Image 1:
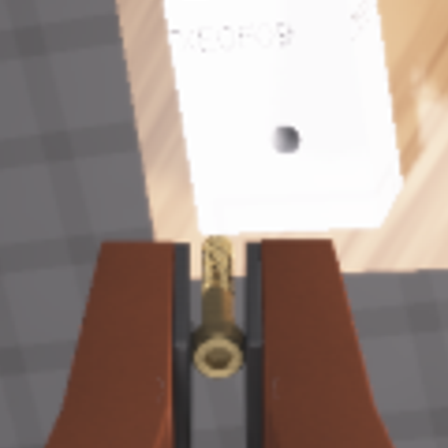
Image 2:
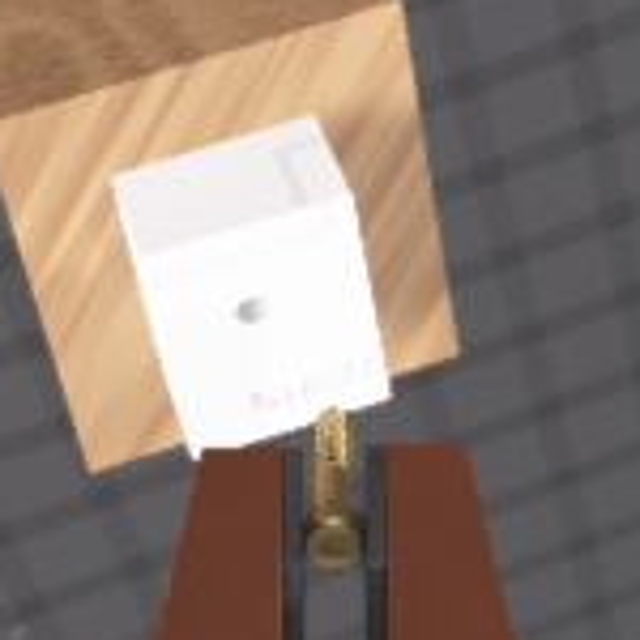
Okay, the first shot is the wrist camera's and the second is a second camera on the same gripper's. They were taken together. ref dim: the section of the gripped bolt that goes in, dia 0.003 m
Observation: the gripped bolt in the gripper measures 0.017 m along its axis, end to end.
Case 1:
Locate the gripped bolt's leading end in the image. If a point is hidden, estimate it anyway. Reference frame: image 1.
(217, 246)
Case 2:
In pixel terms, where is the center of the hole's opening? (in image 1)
(285, 139)
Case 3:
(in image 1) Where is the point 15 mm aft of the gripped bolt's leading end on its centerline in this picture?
(217, 344)
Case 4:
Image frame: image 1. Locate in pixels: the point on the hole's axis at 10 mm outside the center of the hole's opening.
(260, 174)
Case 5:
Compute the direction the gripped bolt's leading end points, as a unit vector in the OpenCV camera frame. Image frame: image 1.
[-0.01, -0.43, 0.90]
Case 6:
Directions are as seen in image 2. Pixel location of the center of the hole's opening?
(253, 310)
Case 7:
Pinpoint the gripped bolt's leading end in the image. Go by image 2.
(333, 420)
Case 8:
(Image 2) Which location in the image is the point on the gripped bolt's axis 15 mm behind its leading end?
(334, 530)
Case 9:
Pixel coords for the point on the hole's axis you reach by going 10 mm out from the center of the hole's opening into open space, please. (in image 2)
(283, 386)
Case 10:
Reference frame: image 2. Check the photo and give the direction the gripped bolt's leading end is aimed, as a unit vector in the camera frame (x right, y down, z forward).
[-0.01, -0.43, 0.90]
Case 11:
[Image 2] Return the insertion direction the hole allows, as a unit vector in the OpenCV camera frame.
[-0.28, -0.57, 0.77]
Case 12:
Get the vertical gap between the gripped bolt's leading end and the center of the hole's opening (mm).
19.0 mm
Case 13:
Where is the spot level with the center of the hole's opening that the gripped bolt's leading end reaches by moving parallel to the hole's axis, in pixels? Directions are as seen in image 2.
(272, 272)
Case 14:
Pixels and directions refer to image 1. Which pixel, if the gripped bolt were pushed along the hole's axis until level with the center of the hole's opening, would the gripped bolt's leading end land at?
(268, 175)
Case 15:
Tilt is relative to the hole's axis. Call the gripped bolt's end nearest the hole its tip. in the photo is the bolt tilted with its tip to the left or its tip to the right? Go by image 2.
right
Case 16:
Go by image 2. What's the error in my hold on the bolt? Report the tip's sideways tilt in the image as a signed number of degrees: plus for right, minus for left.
12°
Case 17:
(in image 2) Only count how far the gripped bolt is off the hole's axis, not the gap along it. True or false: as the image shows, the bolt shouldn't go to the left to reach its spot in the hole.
False
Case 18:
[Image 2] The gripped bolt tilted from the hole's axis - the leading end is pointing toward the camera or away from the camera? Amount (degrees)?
away, 15°
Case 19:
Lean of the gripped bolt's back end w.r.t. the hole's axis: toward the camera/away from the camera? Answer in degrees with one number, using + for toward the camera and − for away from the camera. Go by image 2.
15
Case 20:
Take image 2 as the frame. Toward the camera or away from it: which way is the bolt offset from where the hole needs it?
Toward
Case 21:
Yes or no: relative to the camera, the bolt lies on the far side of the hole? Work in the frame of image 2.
No
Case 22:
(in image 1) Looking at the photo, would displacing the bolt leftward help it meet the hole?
No
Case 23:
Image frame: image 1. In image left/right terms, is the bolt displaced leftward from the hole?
Yes
